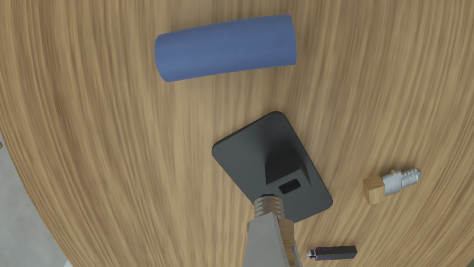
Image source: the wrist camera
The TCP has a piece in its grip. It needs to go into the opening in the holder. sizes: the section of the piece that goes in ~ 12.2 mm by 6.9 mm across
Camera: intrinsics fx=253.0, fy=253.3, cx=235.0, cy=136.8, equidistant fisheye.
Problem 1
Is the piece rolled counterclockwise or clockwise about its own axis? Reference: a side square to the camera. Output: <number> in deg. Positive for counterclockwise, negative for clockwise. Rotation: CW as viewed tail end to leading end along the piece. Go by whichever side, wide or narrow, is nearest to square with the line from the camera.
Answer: -6

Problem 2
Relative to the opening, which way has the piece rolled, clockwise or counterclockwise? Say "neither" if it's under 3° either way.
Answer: clockwise

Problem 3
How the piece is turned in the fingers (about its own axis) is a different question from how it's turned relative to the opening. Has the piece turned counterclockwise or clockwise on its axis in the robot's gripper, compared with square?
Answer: clockwise

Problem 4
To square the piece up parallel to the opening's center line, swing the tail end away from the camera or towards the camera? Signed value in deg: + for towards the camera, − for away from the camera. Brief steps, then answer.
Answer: Leading end at (267, 195)
10 mm back along its center line: (268, 206)
If it were straight, that would be at (268, 206)
The difference has a component of 0.4 px away from the camera
At about 1.08 px/mm, that's 0.4 / 1.08 = 0.4 mm
Its tail end leans asin(0.4 / 10) = 2° that way, so its leading end points towards the camera
So: 2

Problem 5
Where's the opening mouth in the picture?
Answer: (289, 186)

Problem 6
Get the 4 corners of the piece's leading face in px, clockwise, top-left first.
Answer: (262, 194), (273, 193), (272, 197), (262, 198)

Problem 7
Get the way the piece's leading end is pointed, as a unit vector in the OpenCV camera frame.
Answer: [0.03, -0.53, 0.85]

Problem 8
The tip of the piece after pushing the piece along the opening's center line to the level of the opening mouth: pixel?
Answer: (267, 188)
